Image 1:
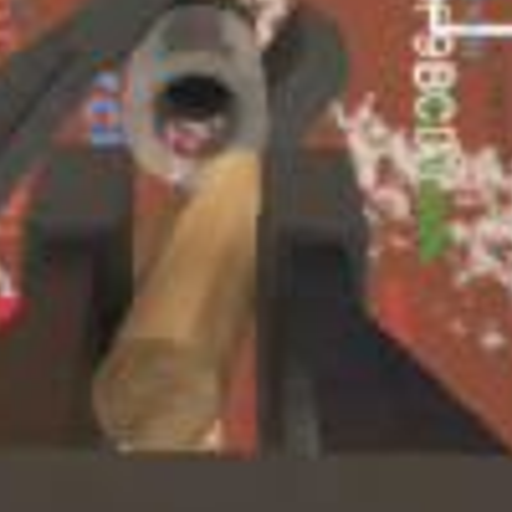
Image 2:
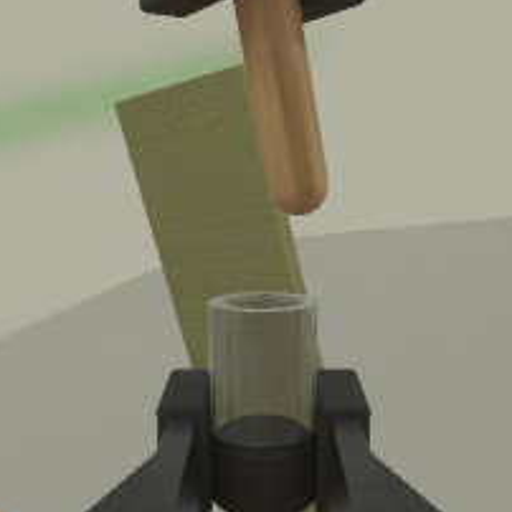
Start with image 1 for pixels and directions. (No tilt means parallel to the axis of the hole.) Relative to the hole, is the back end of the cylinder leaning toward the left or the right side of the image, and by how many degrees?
Toward the left side, 8 degrees
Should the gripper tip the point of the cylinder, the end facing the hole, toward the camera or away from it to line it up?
Toward the camera
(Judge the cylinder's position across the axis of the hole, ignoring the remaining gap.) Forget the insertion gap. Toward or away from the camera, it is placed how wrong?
Too far away from the camera
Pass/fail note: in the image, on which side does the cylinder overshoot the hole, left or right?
Right
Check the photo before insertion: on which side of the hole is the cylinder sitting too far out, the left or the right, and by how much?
The right, 4.6 mm
